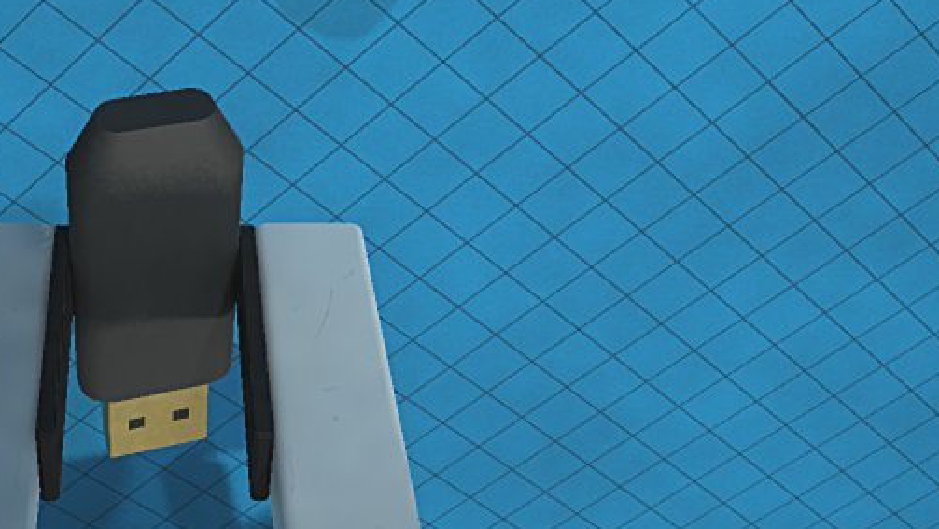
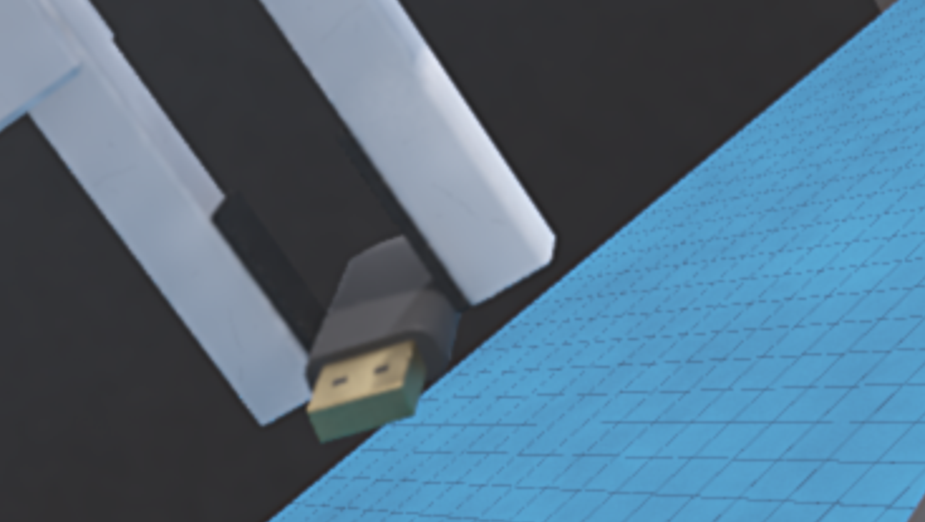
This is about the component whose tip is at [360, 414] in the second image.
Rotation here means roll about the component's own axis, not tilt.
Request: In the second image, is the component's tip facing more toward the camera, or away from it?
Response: Toward
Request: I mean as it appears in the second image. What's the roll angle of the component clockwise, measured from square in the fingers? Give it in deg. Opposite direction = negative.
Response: 13.4
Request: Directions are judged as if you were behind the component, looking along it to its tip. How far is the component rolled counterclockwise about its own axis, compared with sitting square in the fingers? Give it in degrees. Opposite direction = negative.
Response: 13.4
